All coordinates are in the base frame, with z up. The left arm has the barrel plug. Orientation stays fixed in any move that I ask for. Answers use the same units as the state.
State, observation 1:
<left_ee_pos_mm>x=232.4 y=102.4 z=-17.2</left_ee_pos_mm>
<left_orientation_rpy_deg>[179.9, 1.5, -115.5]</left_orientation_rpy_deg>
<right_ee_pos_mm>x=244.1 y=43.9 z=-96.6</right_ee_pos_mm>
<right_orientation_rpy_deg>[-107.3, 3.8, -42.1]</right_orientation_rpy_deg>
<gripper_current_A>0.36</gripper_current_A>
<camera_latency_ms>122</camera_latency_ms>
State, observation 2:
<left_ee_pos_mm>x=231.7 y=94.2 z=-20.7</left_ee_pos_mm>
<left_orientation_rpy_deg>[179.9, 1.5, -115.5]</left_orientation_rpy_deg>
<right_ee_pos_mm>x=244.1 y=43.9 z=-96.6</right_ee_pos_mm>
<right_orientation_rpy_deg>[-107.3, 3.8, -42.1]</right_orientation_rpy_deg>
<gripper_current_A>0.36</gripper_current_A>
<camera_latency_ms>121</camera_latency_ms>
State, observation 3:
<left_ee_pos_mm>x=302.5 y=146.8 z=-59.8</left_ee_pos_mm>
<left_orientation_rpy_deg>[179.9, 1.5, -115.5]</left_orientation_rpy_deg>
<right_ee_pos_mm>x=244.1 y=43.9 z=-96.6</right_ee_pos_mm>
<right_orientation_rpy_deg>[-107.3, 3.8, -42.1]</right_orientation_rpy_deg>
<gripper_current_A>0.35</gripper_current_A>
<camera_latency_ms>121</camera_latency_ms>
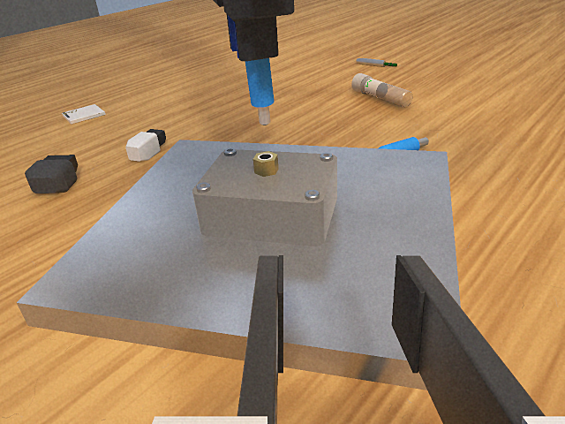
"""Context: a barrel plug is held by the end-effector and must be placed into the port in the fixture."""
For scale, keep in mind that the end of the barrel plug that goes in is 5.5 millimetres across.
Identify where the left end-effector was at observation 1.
x=232.4 y=102.4 z=-17.2

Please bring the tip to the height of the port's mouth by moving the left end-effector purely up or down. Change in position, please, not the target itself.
x=0.0 y=0.0 z=-16.8

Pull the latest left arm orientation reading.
[179.9, 1.5, -115.5]
